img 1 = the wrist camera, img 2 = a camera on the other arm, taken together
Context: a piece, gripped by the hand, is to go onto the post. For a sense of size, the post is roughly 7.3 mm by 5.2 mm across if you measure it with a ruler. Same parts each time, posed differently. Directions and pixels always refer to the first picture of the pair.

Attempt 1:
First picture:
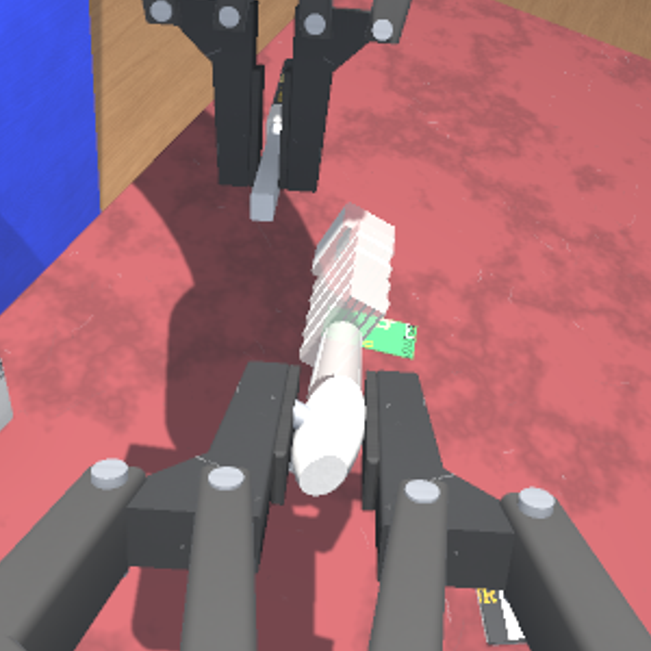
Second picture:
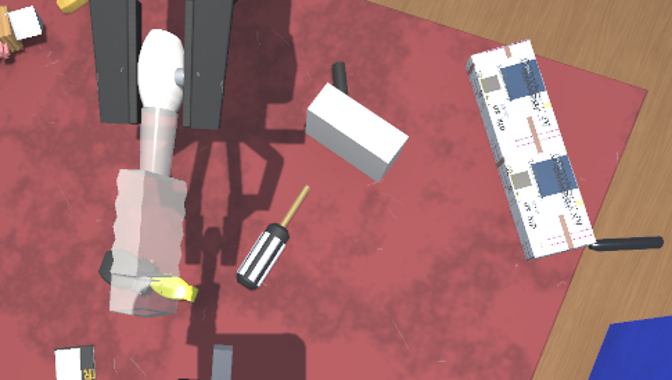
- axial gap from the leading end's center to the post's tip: 8.0 mm

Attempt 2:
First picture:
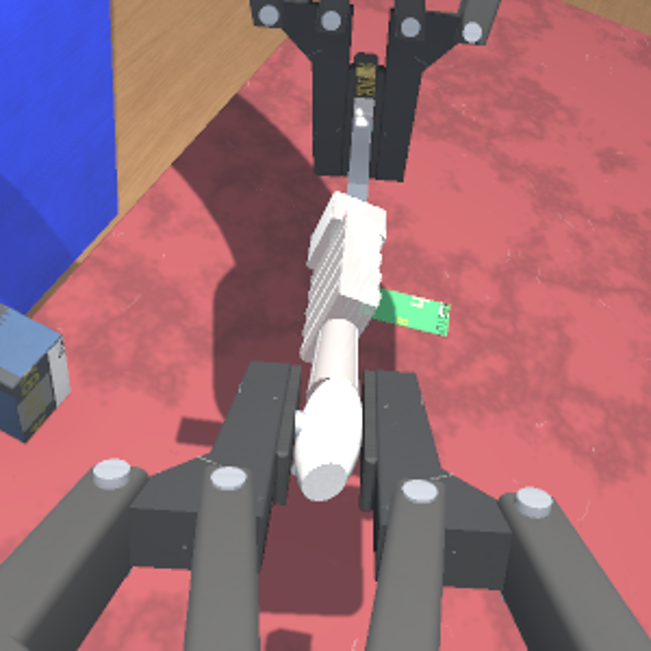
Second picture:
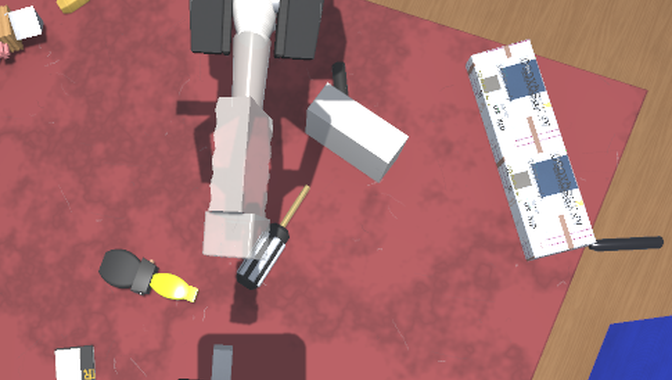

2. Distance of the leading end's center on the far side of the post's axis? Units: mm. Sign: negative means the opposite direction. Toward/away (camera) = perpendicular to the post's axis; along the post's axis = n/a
-7.3
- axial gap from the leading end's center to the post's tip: 24.6 mm

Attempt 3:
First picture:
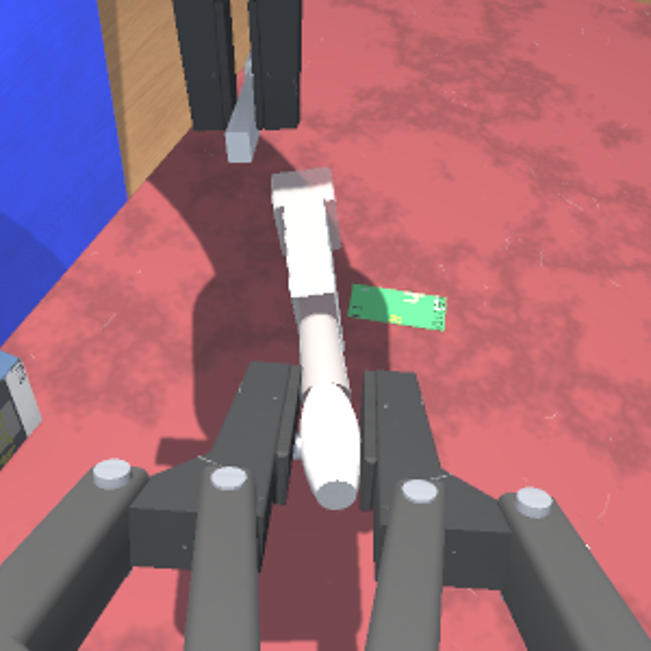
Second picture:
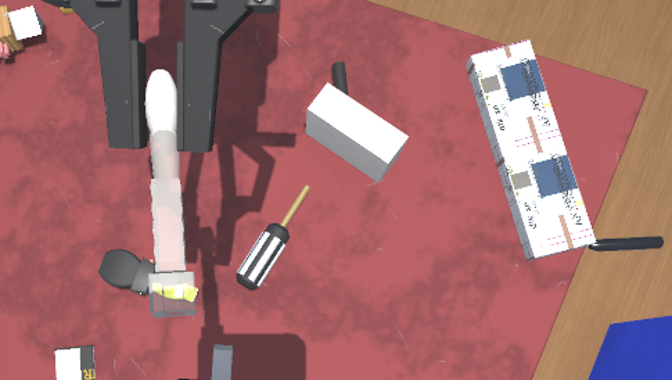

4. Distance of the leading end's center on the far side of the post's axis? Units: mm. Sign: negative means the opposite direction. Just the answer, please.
+3.4
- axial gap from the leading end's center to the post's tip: 7.3 mm
